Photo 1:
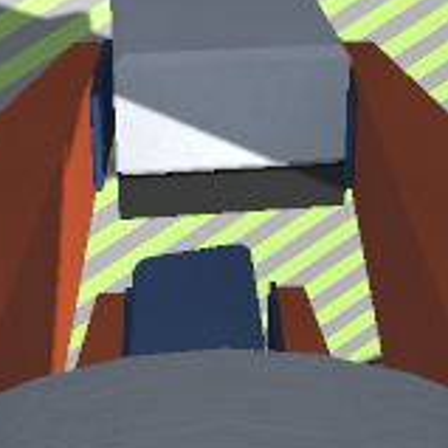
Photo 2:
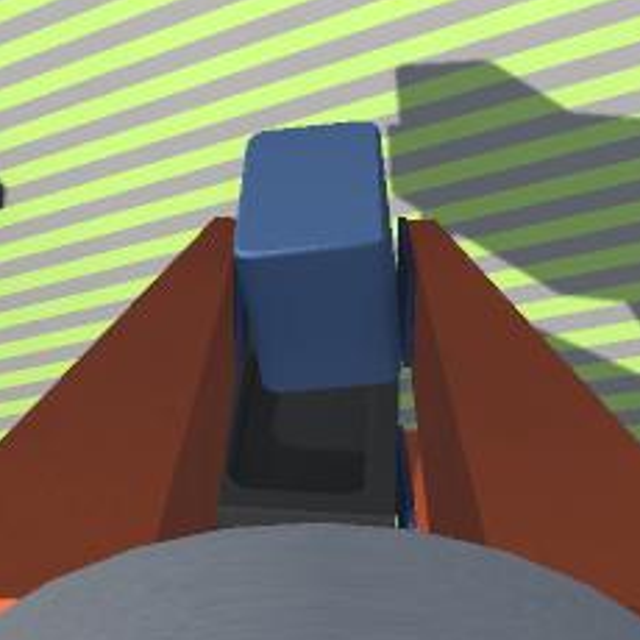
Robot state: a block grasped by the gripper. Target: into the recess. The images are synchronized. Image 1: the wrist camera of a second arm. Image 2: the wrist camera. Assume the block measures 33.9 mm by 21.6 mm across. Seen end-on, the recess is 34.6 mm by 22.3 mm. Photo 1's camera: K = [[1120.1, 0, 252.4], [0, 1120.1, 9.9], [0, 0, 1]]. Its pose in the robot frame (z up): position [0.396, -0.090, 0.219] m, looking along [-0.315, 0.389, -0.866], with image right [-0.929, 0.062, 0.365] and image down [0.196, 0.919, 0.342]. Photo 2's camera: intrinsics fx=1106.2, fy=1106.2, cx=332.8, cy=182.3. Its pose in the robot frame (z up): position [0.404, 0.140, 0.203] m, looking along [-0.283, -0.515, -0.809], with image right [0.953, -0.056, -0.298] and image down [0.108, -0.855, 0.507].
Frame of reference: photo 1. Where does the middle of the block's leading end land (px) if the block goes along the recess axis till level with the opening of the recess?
(191, 160)

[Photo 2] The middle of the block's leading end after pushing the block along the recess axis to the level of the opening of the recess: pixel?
(330, 430)

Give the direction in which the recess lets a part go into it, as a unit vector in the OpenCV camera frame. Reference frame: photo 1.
[0.00, -0.95, -0.32]

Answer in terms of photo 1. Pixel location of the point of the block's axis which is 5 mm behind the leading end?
(197, 326)

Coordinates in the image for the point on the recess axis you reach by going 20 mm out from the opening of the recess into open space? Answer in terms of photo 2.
(305, 326)

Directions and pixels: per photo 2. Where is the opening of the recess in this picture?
(305, 409)

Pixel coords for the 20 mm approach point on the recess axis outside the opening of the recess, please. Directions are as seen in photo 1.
(218, 251)

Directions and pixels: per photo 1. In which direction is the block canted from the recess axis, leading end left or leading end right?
Left

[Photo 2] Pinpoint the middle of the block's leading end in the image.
(332, 316)

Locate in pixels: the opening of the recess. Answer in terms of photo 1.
(217, 146)

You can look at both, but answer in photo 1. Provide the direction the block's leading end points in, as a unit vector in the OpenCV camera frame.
[-0.13, -0.93, -0.35]

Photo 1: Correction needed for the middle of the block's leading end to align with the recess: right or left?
Right

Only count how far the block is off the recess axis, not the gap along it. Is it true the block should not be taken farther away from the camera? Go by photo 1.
No

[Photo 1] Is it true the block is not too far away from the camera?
Yes

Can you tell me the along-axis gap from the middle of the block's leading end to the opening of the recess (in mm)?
27

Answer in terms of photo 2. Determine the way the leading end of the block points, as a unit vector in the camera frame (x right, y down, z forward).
[0.12, 0.83, 0.55]

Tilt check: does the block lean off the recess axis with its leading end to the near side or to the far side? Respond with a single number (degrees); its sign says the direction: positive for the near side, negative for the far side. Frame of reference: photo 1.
1

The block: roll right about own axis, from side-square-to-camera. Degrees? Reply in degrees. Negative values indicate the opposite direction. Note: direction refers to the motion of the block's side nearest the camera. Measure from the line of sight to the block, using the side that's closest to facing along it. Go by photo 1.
-5

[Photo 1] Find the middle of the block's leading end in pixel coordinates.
(193, 302)

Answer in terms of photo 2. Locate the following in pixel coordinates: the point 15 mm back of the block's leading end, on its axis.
(320, 243)
